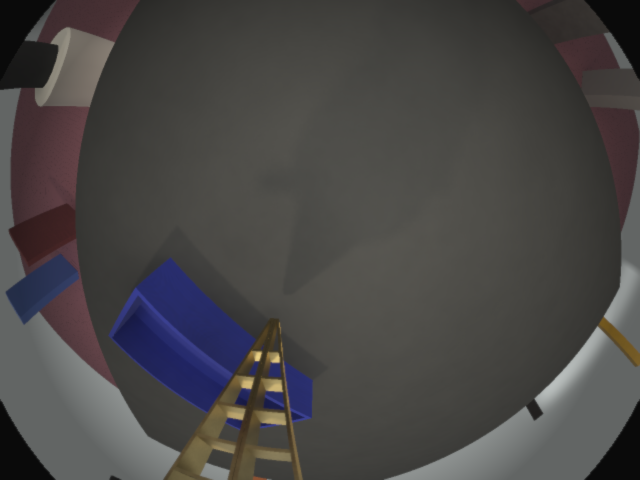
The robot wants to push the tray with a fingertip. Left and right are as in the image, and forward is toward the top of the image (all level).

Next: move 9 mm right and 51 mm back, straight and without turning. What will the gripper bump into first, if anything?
Nothing
